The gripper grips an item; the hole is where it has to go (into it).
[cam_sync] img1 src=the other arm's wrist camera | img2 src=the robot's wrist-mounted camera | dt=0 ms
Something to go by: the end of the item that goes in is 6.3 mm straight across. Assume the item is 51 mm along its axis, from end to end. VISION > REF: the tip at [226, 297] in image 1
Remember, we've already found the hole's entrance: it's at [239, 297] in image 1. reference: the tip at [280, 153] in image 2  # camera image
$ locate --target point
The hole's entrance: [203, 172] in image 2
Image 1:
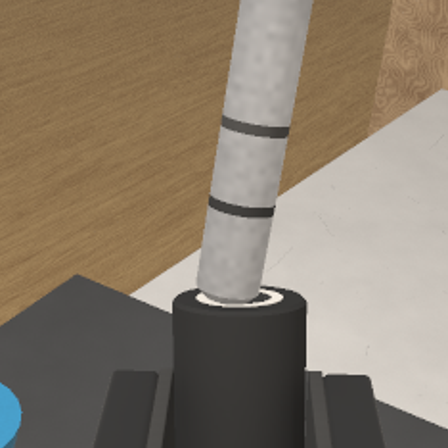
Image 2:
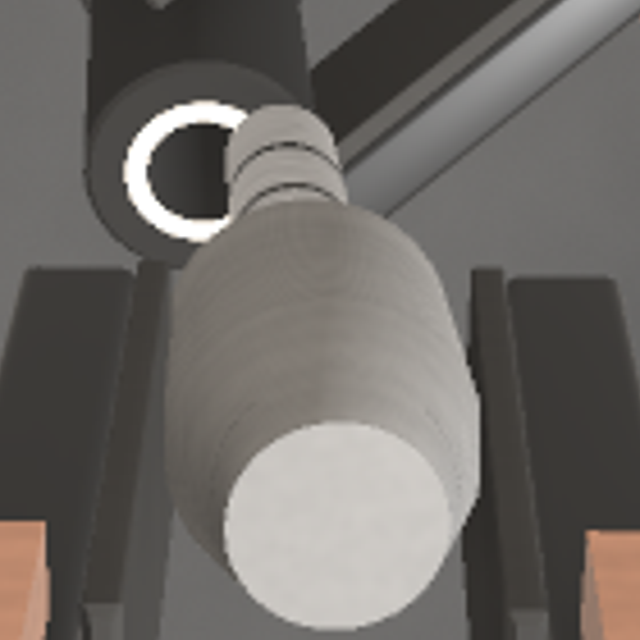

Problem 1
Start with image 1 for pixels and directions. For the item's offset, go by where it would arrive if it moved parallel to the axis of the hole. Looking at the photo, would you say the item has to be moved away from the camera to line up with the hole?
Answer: Yes

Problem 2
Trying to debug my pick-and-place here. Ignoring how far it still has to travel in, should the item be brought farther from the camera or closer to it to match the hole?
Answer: Farther

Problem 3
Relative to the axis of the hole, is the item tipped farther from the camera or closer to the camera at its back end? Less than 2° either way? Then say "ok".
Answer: Closer

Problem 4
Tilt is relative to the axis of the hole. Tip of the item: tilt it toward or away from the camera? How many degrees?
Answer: Toward, 7°

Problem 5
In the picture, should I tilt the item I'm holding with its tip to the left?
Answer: No

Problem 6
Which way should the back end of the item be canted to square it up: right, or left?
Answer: It should be canted left.
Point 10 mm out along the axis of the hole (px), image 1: [239, 200]
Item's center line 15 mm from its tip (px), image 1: [251, 146]
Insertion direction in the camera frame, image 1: [0.00, 0.96, 0.27]
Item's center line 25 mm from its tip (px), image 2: [302, 297]
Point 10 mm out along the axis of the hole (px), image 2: [207, 258]
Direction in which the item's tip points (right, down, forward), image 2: [-0.06, -0.28, 0.96]
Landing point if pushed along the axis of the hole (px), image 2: [279, 145]
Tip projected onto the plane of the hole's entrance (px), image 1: [226, 307]

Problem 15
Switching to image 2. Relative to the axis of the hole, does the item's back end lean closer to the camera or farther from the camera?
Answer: Closer

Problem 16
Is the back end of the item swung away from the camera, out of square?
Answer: No
